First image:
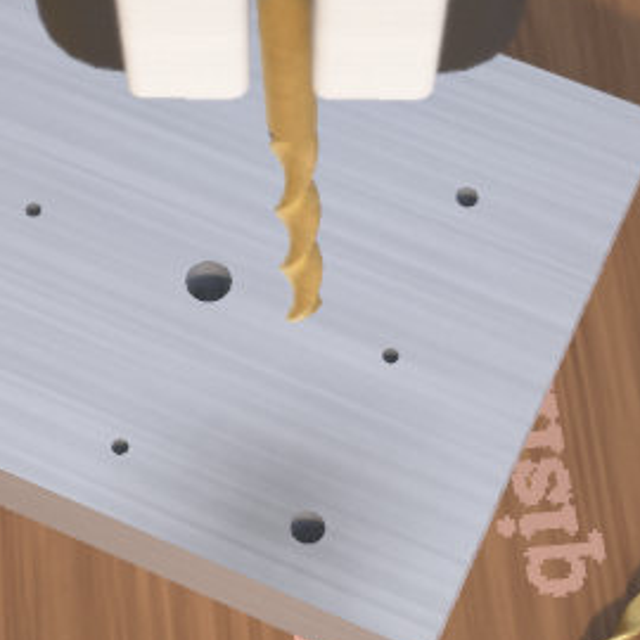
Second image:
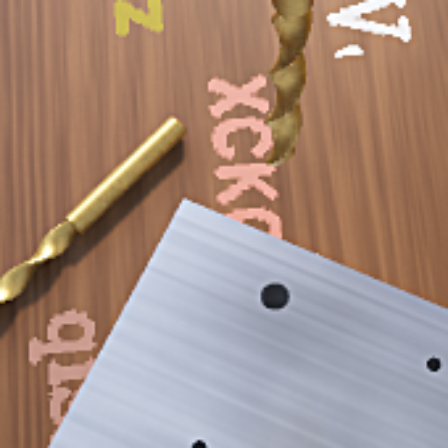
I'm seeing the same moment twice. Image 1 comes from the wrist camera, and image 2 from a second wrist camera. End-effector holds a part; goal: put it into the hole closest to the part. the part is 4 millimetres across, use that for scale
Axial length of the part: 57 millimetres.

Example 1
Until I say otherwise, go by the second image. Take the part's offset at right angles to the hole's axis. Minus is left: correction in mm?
-1 mm
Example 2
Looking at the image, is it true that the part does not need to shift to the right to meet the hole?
Yes
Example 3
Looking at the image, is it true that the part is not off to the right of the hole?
No
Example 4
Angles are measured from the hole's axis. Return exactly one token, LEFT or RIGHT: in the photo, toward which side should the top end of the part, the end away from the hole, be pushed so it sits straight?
LEFT
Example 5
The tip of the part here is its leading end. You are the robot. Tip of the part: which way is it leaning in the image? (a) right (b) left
b
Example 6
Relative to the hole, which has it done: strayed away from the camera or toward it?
toward
